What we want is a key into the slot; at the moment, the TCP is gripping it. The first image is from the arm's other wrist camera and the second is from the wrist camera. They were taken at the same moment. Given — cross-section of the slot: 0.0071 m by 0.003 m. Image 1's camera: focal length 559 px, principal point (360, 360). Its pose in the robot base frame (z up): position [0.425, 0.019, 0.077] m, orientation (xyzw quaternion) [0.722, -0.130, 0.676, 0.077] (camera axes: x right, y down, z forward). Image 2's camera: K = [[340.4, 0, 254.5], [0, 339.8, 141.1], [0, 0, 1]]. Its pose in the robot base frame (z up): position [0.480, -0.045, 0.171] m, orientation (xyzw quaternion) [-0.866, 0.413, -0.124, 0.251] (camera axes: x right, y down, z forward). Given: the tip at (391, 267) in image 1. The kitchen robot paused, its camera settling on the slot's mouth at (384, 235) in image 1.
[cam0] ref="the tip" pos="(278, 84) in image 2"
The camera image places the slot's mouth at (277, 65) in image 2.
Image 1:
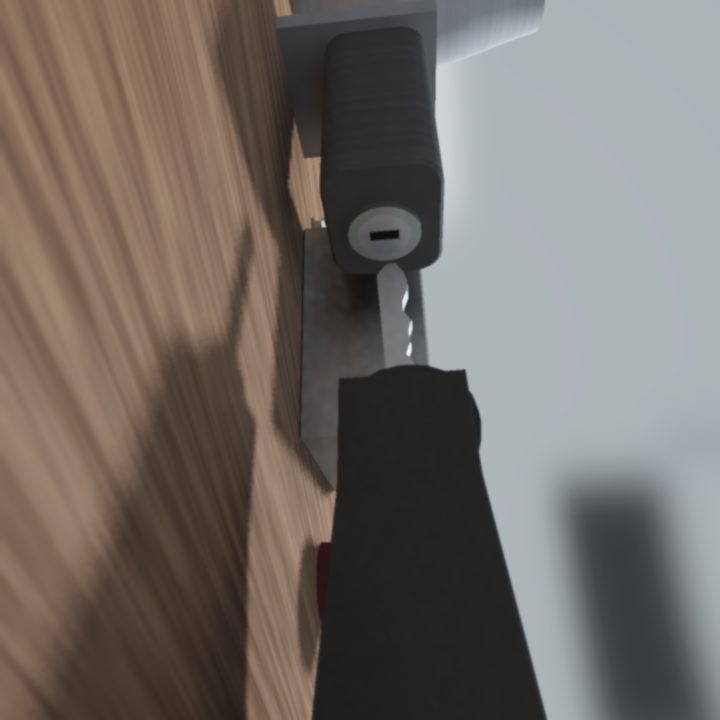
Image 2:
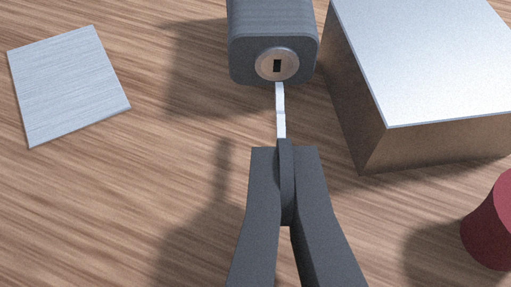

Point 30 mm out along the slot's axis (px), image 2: (282, 128)
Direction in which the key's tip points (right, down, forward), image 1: [-0.05, -0.82, 0.57]

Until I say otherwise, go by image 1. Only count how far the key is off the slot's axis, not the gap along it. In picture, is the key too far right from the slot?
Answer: Yes

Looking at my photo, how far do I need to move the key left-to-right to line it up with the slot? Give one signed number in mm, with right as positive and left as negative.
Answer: -1.1 mm
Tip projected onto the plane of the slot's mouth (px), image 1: (389, 234)
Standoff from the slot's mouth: 10.5 mm

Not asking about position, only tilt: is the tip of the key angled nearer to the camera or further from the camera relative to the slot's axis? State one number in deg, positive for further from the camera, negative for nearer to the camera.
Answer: 2

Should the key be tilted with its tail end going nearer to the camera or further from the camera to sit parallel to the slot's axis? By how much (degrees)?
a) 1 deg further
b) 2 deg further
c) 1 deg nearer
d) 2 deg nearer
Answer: b
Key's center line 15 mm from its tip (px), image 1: (397, 318)
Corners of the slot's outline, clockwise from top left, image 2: (273, 59), (281, 59), (280, 72), (272, 72)

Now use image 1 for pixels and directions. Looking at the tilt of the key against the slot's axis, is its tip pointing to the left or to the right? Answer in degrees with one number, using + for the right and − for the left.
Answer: -2

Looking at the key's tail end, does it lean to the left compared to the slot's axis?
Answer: No
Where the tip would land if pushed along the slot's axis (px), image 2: (277, 63)
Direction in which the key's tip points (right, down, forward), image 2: [0.01, -0.82, 0.57]
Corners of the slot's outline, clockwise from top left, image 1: (369, 231), (399, 229), (399, 238), (370, 240)
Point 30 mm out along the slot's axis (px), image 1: (390, 337)

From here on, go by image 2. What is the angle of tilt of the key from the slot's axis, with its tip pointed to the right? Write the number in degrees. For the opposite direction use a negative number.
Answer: 1
